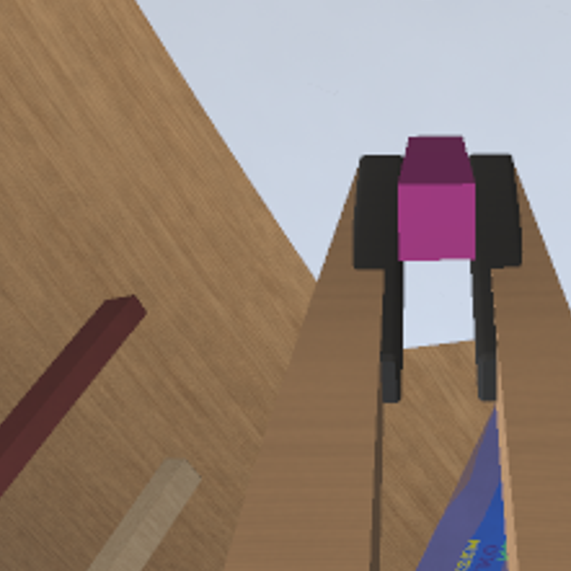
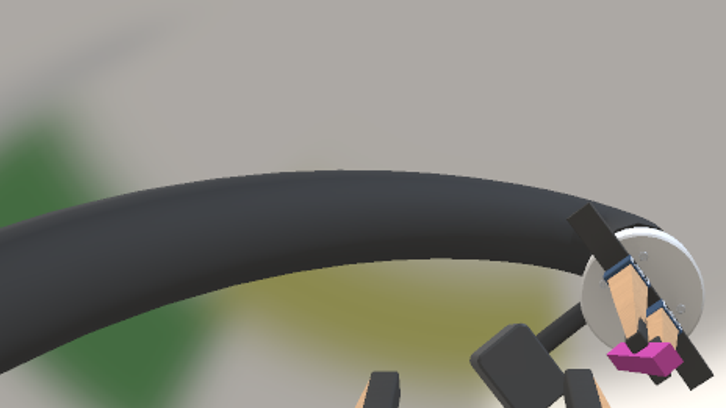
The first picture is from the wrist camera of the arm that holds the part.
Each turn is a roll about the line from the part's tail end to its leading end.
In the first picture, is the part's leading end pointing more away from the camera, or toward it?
away
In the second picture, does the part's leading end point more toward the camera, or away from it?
toward
